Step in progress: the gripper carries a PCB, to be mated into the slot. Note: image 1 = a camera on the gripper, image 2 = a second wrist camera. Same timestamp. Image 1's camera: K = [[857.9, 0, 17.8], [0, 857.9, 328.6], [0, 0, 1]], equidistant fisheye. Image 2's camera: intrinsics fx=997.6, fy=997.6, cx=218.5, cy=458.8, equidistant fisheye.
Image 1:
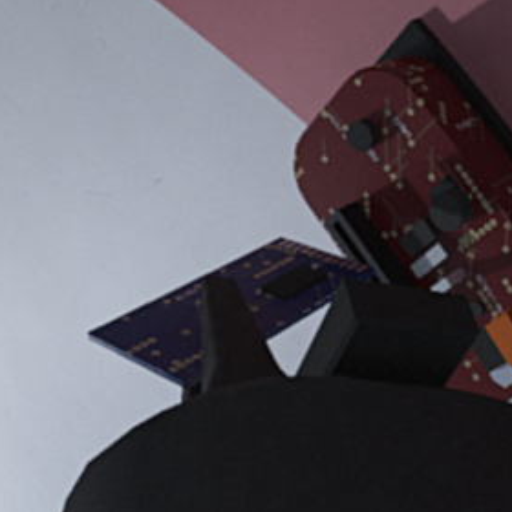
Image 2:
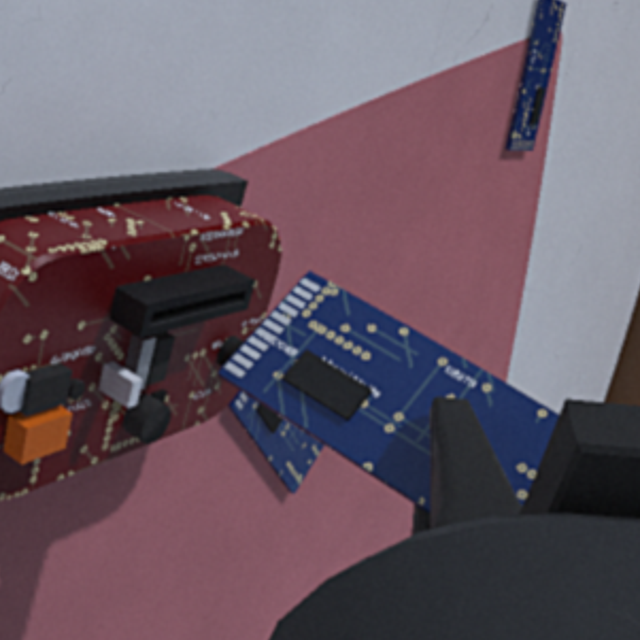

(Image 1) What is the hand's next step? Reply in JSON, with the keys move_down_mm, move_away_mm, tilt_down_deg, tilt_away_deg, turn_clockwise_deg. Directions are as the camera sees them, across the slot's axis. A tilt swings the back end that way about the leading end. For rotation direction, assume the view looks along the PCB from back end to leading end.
{"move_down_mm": 7.2, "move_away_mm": -0.8, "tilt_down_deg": 0, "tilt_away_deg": 2, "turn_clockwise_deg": 42}
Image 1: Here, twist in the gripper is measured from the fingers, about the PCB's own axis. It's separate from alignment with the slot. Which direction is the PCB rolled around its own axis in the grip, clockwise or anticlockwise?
anticlockwise
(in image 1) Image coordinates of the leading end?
(326, 254)
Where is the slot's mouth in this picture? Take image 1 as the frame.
(368, 270)
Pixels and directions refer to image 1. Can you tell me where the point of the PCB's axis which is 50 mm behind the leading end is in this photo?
(155, 347)
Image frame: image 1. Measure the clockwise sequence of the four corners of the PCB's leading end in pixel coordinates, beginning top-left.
(281, 236), (375, 267), (375, 274), (281, 243)
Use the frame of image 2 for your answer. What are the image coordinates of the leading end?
(264, 322)
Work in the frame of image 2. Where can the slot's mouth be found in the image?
(201, 307)
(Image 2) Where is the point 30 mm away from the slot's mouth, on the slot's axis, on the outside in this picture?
(350, 388)
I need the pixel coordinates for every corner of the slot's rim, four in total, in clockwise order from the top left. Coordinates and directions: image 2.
(153, 313), (246, 291), (244, 301), (150, 325)
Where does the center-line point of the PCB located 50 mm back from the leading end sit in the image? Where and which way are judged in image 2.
(519, 478)
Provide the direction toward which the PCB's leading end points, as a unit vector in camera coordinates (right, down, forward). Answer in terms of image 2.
[-0.74, -0.51, 0.43]
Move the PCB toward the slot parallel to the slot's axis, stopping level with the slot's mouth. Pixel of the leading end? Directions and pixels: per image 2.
(227, 302)
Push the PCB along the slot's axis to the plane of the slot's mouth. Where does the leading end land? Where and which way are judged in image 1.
(350, 242)
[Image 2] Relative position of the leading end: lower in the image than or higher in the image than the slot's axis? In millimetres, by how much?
higher, 2.7 mm
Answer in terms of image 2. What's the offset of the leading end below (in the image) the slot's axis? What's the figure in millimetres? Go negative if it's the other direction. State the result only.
-2.7
